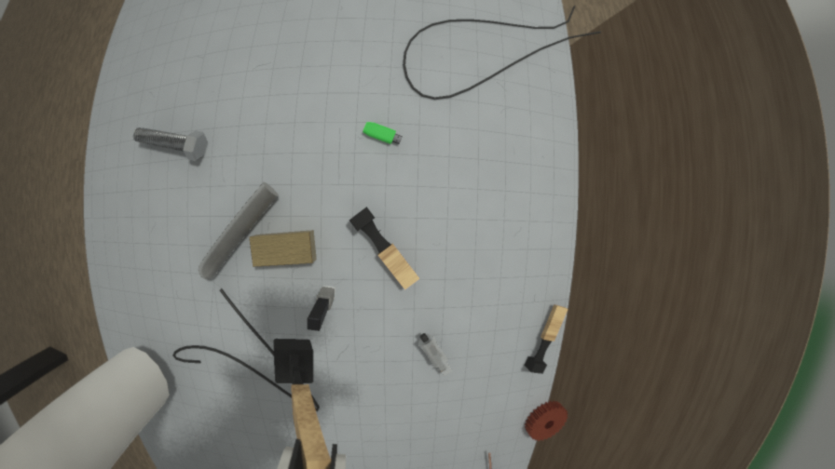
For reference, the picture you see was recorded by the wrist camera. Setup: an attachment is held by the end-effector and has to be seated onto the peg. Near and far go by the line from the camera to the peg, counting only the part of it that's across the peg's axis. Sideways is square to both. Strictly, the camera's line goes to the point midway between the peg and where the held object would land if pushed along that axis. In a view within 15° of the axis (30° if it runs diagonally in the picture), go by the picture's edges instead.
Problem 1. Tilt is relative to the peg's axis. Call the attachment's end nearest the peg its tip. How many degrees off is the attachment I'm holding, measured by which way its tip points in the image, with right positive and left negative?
-15.6°

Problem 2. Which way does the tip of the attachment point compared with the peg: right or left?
Left

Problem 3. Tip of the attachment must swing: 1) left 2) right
2

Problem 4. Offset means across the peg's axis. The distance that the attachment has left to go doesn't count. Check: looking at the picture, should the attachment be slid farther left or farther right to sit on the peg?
Farther right

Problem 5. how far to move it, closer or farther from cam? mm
farther, 8 mm
